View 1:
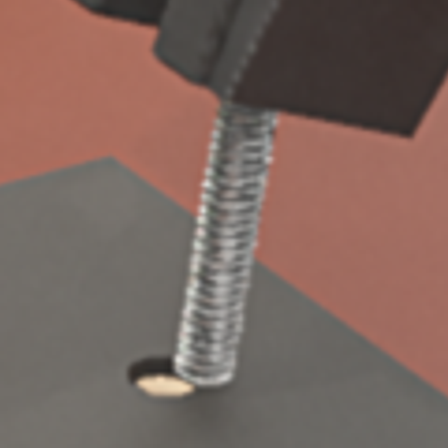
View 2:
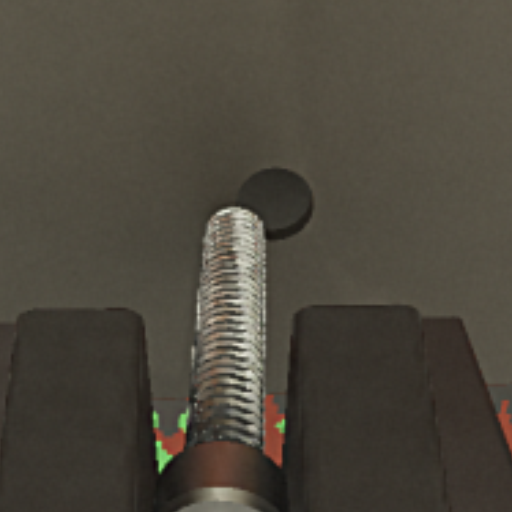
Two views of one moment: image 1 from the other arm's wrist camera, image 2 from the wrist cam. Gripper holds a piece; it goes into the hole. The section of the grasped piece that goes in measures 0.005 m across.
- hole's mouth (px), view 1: (164, 375)
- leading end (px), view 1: (203, 371)
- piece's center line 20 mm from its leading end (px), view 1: (240, 153)
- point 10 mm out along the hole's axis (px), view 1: (172, 269)
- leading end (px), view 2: (234, 232)
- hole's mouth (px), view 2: (274, 204)
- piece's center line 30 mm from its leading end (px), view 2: (223, 470)
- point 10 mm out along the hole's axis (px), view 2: (281, 258)
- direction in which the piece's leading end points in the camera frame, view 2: [0.05, -0.59, 0.81]
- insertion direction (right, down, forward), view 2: [0.01, -0.54, 0.84]
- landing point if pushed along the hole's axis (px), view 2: (234, 224)
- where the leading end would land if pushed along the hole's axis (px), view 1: (202, 388)
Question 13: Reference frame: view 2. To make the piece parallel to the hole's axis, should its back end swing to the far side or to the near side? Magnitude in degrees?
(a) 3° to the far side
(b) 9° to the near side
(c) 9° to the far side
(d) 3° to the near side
d
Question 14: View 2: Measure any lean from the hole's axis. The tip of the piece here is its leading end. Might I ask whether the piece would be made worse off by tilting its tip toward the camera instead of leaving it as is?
Yes
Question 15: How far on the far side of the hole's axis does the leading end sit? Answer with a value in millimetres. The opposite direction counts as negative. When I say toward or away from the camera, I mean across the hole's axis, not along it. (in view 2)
1.4
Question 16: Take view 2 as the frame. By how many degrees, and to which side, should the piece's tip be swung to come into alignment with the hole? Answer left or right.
3 degrees, left
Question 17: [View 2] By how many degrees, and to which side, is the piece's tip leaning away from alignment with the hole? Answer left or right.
3 degrees, right
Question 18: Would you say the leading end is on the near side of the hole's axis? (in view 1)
yes
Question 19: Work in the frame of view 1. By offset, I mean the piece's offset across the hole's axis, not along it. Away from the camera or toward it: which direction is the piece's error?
Toward the camera.
